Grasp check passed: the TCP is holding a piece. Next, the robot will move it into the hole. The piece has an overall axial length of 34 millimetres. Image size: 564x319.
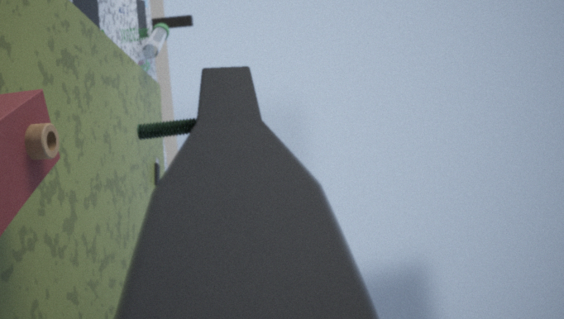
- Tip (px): x=139, y=132
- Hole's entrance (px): x=51, y=140
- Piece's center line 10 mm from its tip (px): x=171, y=128
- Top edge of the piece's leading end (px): x=138, y=124
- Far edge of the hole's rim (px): x=56, y=140
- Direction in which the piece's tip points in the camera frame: [-0.99, 0.12, 0.04]
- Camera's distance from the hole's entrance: 9.8 cm
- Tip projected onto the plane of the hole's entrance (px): x=70, y=136
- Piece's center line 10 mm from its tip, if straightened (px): x=172, y=130
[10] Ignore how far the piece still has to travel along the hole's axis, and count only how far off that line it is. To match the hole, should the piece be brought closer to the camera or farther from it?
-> Closer
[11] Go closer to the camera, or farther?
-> Closer.
